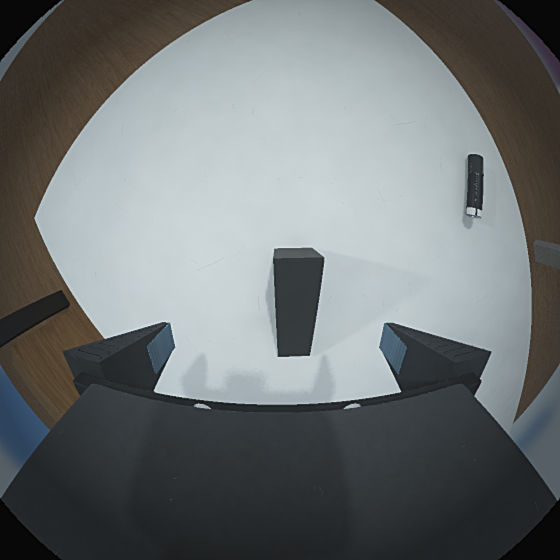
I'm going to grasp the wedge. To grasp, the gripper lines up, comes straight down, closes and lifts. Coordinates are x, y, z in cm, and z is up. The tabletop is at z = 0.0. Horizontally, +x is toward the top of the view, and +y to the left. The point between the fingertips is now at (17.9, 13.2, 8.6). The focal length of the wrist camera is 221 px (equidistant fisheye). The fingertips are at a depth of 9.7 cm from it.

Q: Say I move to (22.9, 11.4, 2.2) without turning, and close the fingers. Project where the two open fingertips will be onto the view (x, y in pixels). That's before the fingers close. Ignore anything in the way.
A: (230, 224) and (373, 227)

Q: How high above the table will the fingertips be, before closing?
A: 2.2 cm

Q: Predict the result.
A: The fingers miss it, and close on air.

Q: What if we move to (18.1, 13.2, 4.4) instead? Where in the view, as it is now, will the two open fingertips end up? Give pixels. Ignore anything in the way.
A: (199, 301) and (355, 301)

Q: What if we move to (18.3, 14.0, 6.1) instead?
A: (177, 307) and (353, 309)

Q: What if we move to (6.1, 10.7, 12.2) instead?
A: (240, 503) and (384, 490)

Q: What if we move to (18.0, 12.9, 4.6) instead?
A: (203, 304) and (361, 304)
